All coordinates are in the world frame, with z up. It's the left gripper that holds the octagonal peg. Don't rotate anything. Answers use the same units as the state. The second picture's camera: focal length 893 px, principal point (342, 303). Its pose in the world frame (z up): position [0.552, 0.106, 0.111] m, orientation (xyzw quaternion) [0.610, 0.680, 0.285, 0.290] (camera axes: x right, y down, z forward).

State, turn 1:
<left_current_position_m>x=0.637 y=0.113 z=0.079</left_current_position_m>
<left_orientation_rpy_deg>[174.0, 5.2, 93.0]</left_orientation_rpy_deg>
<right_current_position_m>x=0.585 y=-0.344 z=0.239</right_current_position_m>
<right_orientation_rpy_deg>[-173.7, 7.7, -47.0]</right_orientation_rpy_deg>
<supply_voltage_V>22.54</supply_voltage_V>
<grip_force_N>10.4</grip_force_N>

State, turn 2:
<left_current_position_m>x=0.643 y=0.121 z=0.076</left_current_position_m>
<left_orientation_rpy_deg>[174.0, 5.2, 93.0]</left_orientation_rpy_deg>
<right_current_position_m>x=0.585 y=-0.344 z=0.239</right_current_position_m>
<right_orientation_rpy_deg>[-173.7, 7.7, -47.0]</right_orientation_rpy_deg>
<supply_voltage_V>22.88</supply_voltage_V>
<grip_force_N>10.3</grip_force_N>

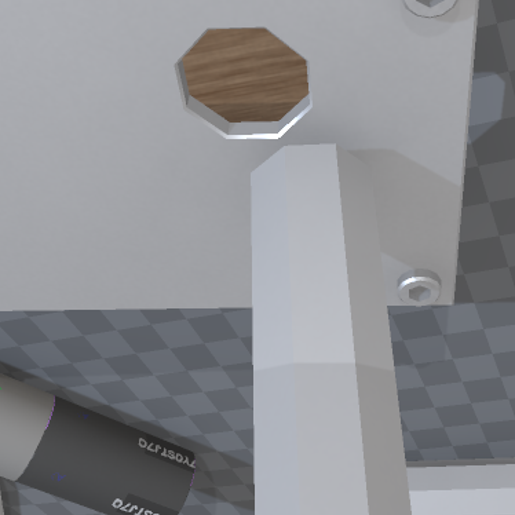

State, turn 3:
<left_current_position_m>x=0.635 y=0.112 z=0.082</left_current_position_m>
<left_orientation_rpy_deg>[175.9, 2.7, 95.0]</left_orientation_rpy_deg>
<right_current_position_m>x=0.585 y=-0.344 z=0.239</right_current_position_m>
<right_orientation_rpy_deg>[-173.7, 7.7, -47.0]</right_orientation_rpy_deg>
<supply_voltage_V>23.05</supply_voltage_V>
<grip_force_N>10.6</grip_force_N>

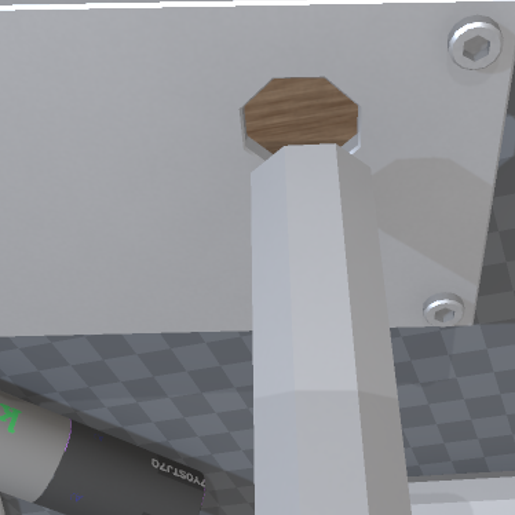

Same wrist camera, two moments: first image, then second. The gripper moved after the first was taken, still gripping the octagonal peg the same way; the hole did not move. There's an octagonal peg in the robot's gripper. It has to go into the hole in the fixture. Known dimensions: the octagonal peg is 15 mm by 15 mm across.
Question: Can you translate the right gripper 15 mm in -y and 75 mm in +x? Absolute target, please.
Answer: x=0.660 y=-0.359 z=0.239
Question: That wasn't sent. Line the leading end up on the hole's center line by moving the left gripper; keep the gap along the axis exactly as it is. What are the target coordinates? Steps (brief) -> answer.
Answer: Now at x=0.635 y=0.112 z=0.082
Move by x=-0.002 y=-0.001 z=0.000
x: 0.635 - 0.002 = 0.633
y: 0.112 - 0.001 = 0.111
z: 0.082 + 0.000 = 0.082
Final answer: x=0.633 y=0.111 z=0.082
